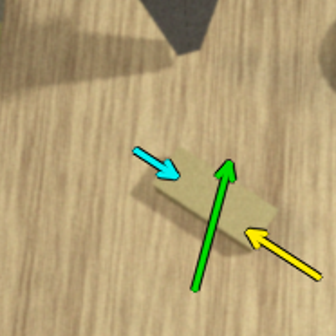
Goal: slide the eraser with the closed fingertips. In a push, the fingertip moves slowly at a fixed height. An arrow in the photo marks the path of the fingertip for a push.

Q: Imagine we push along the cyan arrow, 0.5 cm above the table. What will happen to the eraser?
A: It slides along with almost no turn.
